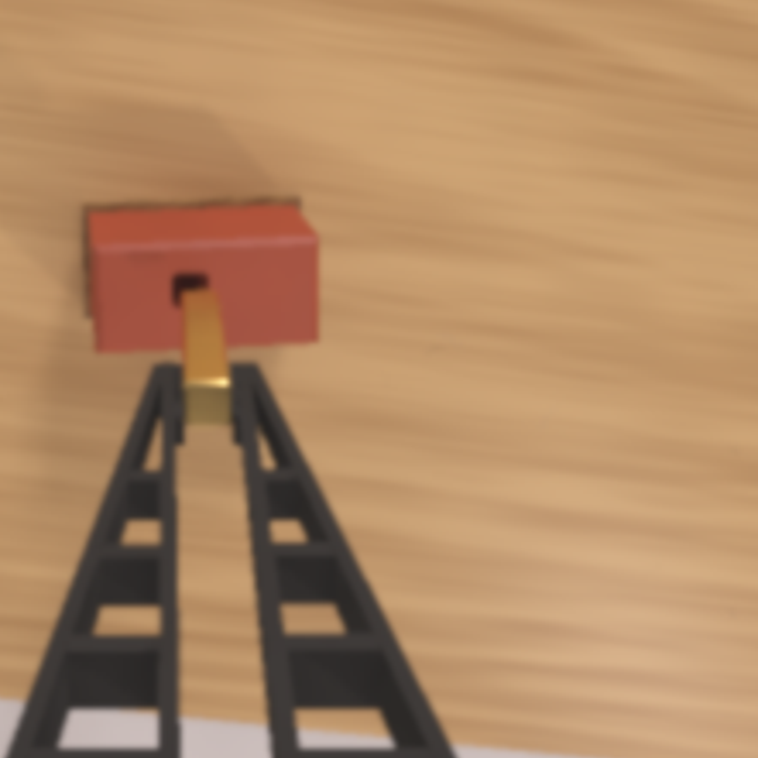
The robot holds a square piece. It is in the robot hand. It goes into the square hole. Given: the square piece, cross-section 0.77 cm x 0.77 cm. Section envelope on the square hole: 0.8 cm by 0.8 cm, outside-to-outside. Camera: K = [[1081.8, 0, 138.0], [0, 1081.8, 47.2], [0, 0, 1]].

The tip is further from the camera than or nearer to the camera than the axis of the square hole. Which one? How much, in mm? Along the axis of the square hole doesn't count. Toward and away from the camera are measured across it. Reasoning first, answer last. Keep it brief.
Tip at [200, 308], square hole at [190, 290]
Gap along the axis ≈ 11.1 mm
Pushed straight in, it lands at [193, 289]
Its miss has a component of 0.6 px nearer to the camera
Scale that way ≈ 4.43 px/mm
Offset = 0.6 / 4.43 = 0.1 mm
So: 0.1 mm nearer
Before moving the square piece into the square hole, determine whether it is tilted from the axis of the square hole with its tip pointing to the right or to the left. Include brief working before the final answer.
Tip at [200, 308]
30 mm back along its center line: [204, 365]
If it were straight, that would be at [222, 371]
The difference has a component of 15.1 px to the left
At about 5.64 px/mm, that's 15.1 / 5.64 = 2.7 mm
Its rear end leans asin(2.7 / 30) = 5° that way, so its tip points to the right
So: Right
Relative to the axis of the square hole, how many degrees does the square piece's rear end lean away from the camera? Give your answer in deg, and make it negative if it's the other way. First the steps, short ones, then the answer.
If it were straight, the square piece would be seen about 23° from end-on
It's seen about 19° from end-on
Its rear end leans 23 - 19 = 4° nearer to the camera, so its tip points further from the camera
So: -4
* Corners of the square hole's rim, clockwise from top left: [171, 273], [208, 271], [209, 307], [172, 309]
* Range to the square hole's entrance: 23.9 cm
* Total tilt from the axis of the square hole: 7°
